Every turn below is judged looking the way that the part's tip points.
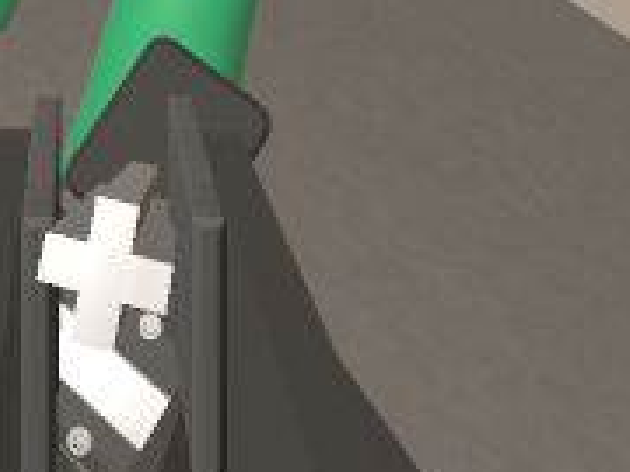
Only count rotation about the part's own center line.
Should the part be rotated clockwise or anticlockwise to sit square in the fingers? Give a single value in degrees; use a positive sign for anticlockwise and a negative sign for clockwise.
13
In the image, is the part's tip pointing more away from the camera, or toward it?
away
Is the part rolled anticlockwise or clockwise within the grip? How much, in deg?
13° clockwise
